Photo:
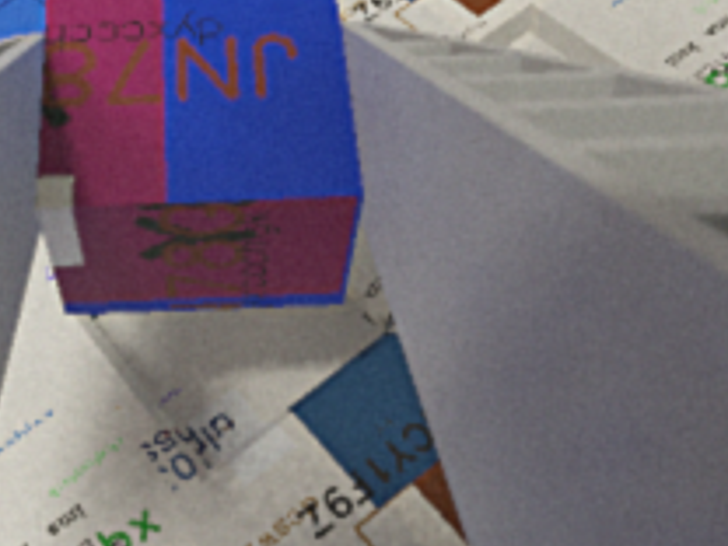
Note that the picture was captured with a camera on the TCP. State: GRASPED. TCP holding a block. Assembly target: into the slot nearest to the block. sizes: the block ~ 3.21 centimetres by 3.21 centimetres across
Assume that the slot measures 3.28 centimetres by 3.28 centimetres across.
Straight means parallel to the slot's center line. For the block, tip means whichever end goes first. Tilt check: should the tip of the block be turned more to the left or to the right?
right
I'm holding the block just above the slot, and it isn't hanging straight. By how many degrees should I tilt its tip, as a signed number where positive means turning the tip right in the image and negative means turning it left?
7.0°
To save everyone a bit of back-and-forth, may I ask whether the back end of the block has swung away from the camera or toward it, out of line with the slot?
Toward
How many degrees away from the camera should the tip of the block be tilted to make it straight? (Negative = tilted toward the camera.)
-6.6°
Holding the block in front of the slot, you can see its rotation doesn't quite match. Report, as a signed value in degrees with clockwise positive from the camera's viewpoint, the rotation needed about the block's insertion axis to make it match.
-34.3 degrees
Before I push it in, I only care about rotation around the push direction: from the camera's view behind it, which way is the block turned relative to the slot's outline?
Clockwise
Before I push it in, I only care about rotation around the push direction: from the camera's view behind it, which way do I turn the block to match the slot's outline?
Counterclockwise
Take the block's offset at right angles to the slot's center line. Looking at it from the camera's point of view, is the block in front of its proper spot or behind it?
front
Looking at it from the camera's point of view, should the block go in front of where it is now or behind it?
behind
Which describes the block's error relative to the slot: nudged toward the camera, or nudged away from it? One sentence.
It's nudged toward the camera.
